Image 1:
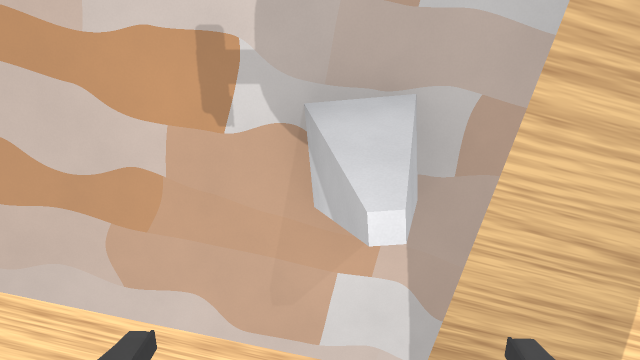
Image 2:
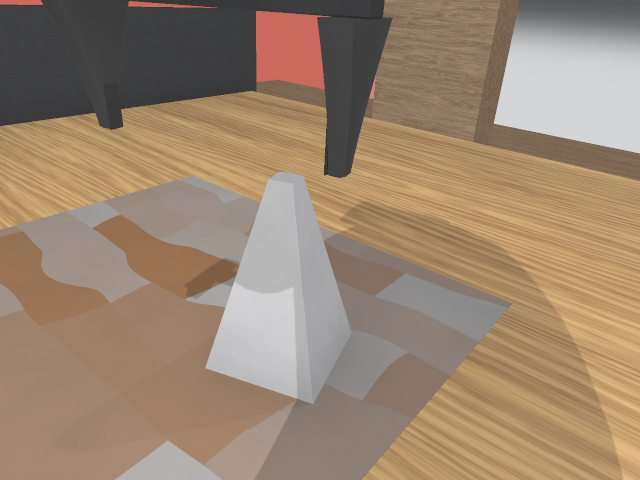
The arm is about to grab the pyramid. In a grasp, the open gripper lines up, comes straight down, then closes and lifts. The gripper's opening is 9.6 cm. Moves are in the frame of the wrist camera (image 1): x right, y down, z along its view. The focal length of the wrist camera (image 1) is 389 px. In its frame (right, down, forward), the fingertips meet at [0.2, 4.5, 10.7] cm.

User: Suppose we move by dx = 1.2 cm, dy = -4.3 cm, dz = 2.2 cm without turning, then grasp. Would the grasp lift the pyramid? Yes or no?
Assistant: Yes
